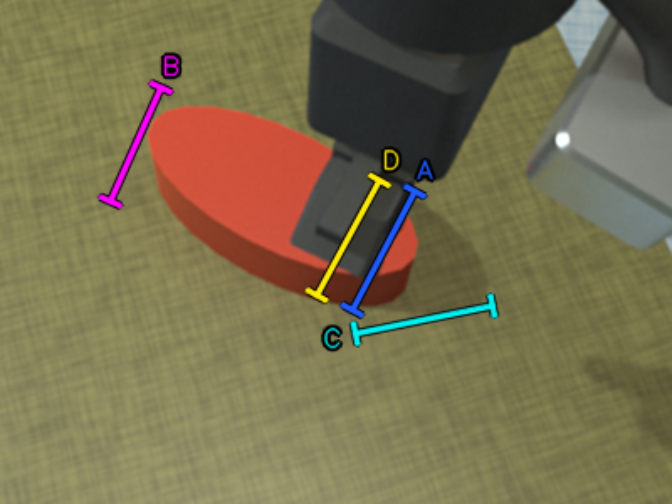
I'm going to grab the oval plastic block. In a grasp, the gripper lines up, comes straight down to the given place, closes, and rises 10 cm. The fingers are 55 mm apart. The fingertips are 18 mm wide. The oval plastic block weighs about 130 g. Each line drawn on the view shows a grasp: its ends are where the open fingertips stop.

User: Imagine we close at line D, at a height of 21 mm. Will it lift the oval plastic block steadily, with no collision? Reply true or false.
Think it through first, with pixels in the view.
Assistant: Open fingertips: (317, 295) and (379, 180)
Way in: clear.
The fingers overlap it by 12 mm from their tips.
Width at the pads: 45 mm
Once gripped, the pads press on it about 10° from head-on.
Weight: about 130 g
Center of mass: (279, 206), 31 mm horizontally from the middle of where it's gripped
The pads can hold that.
Answer: true
